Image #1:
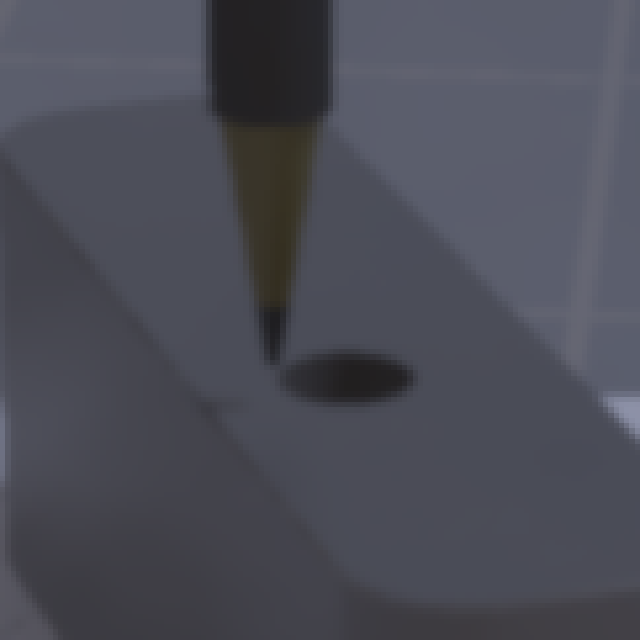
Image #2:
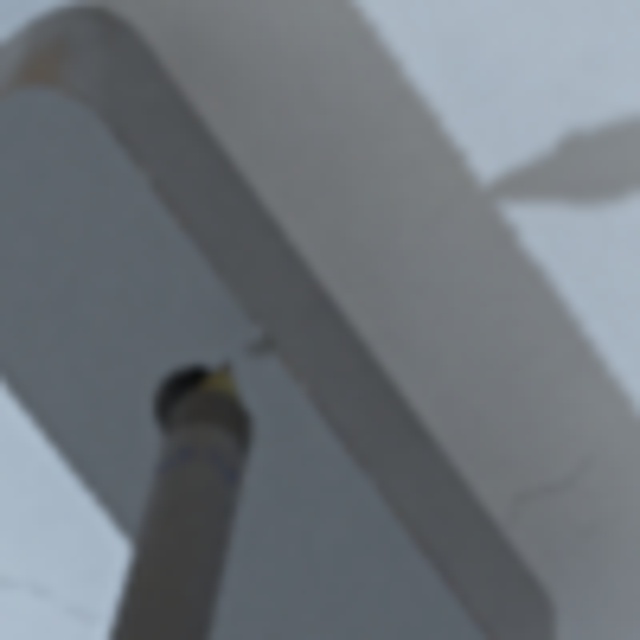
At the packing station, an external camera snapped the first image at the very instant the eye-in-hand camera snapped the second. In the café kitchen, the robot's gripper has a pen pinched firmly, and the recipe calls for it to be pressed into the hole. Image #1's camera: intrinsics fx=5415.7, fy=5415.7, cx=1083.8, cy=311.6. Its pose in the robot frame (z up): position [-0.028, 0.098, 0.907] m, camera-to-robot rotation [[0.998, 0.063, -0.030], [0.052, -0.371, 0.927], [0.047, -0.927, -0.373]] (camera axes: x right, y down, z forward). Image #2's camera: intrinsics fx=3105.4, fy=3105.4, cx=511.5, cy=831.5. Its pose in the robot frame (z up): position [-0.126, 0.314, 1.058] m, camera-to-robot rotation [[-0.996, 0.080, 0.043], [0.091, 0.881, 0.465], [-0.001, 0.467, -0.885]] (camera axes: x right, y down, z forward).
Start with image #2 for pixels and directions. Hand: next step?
Move the pen 1.6 mm left and 6.1 mm farther from the camera. Then slide it straight in.
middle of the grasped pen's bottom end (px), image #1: (273, 363)
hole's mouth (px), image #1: (346, 378)
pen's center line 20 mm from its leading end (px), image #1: (270, 63)
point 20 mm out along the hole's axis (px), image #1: (345, 83)
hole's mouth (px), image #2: (197, 408)
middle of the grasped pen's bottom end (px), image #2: (226, 365)
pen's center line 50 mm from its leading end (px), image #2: (176, 569)
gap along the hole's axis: 2.8 mm
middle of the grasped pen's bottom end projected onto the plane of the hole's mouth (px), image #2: (228, 355)
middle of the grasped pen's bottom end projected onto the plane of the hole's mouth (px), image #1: (273, 405)
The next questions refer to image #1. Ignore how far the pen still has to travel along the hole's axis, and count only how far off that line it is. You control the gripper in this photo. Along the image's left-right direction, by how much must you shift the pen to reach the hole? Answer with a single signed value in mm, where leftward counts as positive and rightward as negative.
-4.6 mm
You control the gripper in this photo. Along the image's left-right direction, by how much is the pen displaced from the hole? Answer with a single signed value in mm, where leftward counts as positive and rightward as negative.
+4.6 mm
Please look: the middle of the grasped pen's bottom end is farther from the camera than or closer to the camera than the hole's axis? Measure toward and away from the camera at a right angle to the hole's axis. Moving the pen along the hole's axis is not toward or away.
closer
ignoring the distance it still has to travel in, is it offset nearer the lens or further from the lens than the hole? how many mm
nearer the lens, 4.3 mm
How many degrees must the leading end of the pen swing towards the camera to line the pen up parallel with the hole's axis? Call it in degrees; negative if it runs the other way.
0
